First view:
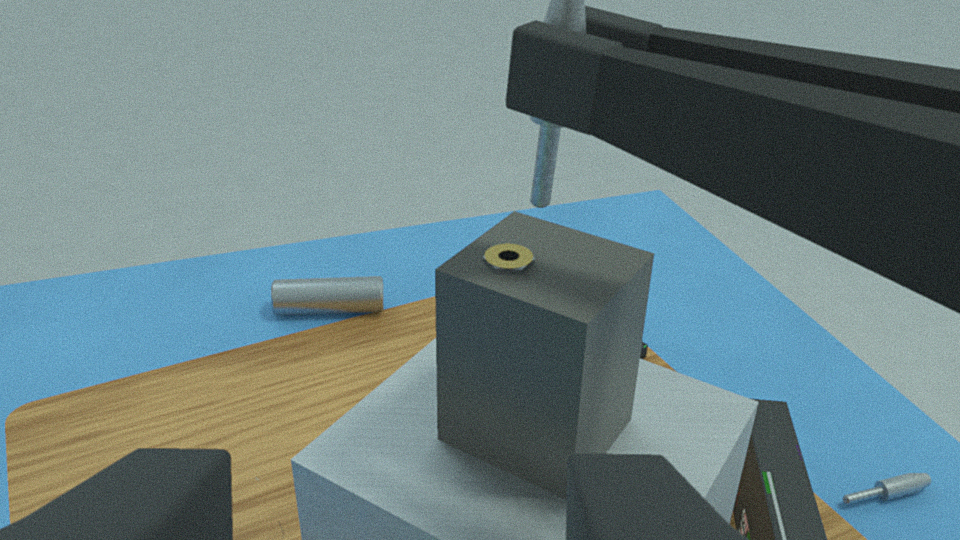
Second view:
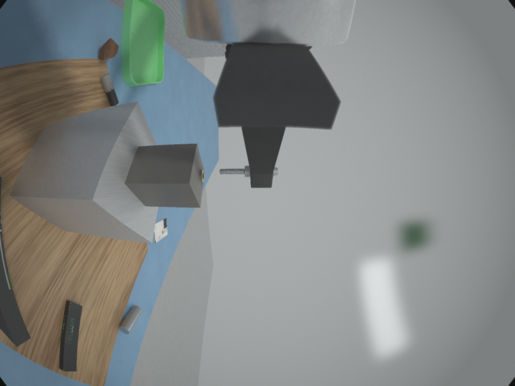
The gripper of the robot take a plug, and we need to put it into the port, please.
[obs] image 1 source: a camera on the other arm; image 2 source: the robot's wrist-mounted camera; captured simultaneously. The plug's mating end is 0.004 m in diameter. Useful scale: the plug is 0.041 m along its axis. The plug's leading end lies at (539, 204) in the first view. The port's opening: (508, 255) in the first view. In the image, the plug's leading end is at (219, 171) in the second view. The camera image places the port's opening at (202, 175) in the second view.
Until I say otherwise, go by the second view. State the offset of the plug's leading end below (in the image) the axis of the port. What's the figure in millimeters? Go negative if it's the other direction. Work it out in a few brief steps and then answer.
Leading end at (219, 171), port at (202, 175)
Gap along the axis ≈ 13.5 mm
Pushed straight in, it lands at (201, 171)
Its miss has a component of 4.3 px up in the image
Scale that way ≈ 1.36 px/mm
Offset = 4.3 / 1.36 = 3.2 mm
Answer: -3.2

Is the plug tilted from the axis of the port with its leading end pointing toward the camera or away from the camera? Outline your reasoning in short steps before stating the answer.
If it were straight, the plug would be seen about 83° from end-on
It's seen about 79° from end-on
Its tail end leans 83 - 79 = 4° toward the camera, so its leading end points away from the camera
Answer: away

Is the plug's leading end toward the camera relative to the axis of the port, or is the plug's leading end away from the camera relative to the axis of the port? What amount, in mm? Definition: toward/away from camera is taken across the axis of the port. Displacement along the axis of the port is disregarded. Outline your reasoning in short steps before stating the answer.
The second view: leading end at (219, 171), port at (202, 175)
The first view: leading end at (539, 204), port at (508, 255)
Let g be the gap along the axis, d the offset away from the second view's camera, and s the offset downward in the second view
s ≈ -3.2 mm
In the second view it looks 12.1 mm out along the axis: 0.98 g + 0.2 d = 12.1
In the first view it looks 5.7 mm across the axis (right is positive): -1.0 d - 0.07 s = 5.7
Solving: g = 13.5 mm, d = -5.5 mm
Answer: toward, 5.5 mm
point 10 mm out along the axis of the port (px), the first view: (510, 213)
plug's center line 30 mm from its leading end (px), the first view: (560, 56)
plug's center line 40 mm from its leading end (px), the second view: (276, 171)
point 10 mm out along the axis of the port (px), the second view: (216, 175)
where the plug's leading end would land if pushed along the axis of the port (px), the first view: (536, 263)
